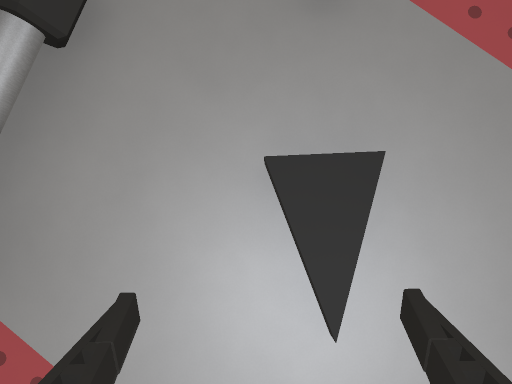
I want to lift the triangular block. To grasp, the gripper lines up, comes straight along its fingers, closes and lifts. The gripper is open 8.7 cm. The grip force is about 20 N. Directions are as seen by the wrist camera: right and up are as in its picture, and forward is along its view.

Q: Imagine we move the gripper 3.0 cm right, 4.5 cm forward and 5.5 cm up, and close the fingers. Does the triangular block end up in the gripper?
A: No.

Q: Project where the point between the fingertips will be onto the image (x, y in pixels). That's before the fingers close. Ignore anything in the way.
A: (332, 151)

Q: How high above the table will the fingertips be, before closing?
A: 2.7 cm

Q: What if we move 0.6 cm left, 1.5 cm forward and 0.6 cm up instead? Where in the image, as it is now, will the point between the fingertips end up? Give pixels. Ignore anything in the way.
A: (251, 276)

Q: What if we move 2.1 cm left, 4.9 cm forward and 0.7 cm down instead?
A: (218, 291)
